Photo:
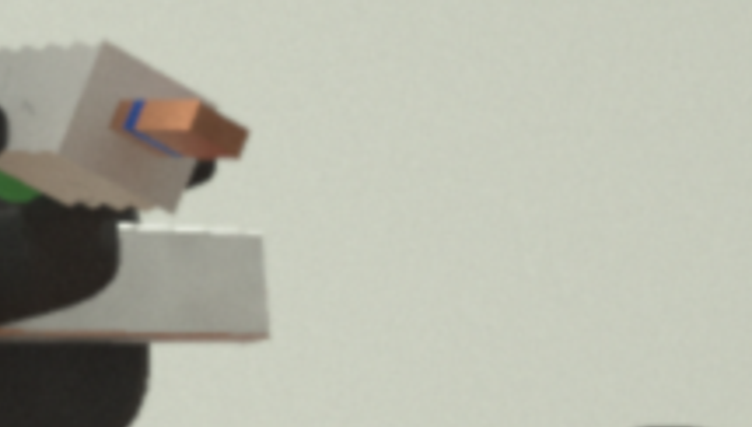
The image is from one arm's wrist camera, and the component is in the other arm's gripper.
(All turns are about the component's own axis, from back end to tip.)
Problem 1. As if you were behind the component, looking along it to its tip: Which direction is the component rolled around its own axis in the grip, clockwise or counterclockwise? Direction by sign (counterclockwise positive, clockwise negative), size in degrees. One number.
21
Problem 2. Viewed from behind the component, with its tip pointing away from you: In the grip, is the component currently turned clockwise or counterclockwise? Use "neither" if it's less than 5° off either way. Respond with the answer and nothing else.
counterclockwise
